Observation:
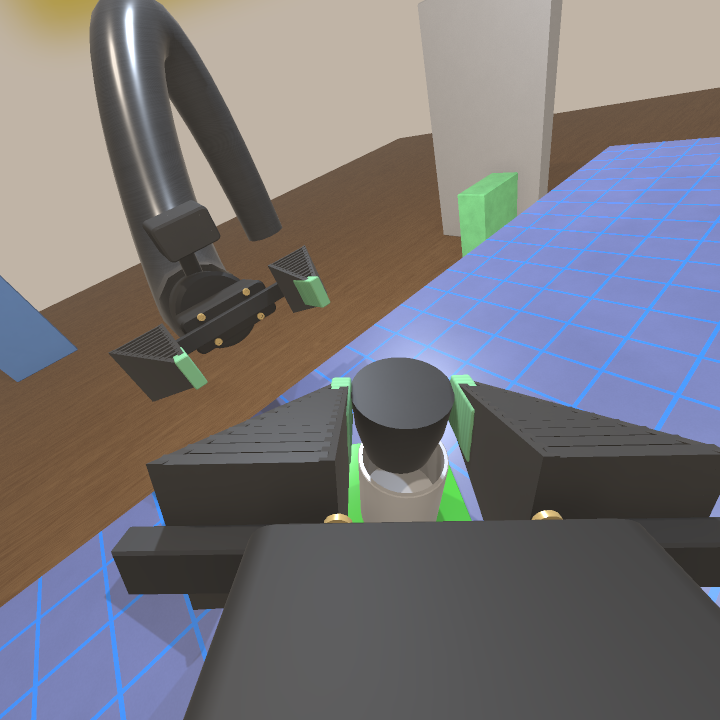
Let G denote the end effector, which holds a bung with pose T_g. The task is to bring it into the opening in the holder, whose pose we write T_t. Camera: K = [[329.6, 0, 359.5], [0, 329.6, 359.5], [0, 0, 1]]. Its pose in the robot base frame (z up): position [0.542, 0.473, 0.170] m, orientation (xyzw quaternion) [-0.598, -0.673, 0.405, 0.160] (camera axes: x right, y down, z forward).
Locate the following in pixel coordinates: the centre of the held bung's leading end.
[397, 444]
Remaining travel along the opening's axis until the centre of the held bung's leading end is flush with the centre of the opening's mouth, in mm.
8.4 mm
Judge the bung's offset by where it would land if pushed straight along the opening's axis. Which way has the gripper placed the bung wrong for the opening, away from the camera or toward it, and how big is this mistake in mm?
Toward the camera, 1.3 mm.
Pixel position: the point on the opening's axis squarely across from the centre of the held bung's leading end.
[403, 442]
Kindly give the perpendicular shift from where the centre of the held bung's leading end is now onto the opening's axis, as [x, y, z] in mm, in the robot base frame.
[-1.5, 2.1, -0.6]
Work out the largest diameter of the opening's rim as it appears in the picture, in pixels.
83
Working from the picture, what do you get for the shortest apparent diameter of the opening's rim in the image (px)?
68
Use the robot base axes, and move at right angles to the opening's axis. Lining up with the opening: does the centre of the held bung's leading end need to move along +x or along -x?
-x
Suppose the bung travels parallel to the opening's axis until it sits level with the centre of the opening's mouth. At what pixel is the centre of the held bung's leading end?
[397, 457]
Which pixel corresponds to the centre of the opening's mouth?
[402, 455]
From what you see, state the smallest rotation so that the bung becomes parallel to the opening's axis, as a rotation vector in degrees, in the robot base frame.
[0, 0, 0]
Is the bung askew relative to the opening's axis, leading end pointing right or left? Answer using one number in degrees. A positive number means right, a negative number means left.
0
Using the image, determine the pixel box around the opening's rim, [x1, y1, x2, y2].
[362, 423, 444, 493]
